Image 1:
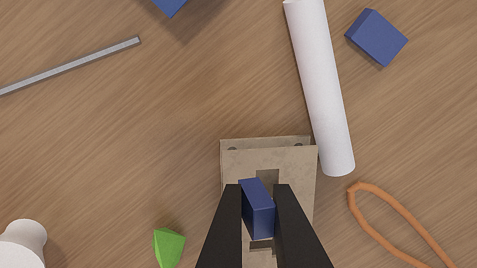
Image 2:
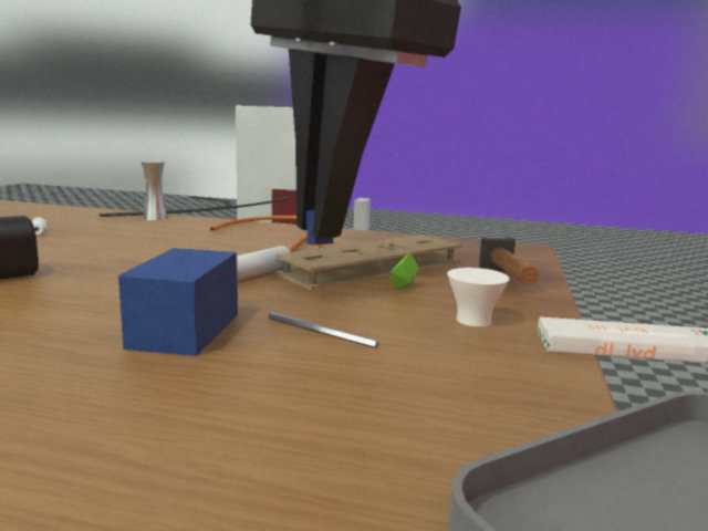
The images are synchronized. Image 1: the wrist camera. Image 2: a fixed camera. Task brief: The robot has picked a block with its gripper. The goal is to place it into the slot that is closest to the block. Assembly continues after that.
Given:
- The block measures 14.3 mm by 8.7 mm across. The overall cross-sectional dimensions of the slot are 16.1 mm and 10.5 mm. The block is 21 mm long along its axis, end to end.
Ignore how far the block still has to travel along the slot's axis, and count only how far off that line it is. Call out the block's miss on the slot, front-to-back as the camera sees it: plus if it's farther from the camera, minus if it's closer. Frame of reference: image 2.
-11.1 mm
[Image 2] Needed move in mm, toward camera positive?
-11.1 mm
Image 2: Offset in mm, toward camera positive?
11.1 mm
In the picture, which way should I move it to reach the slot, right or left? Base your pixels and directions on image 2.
left
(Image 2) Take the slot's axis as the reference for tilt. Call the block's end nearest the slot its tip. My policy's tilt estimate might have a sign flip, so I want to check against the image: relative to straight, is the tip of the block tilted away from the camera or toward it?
The tip is tilted toward the camera.
